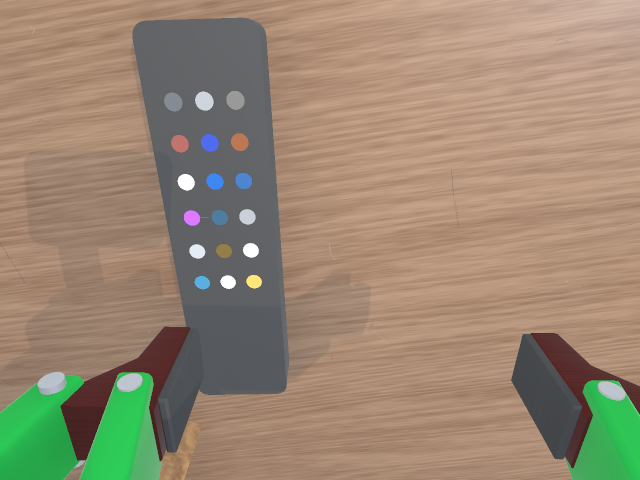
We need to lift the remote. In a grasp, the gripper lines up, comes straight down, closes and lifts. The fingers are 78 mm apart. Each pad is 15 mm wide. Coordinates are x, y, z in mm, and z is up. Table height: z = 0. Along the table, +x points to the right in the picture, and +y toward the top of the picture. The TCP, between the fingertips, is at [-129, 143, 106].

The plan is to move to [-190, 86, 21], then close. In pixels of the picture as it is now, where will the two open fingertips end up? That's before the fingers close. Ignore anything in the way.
[135, 332] and [297, 334]

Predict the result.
The fingers miss it, and close on air.
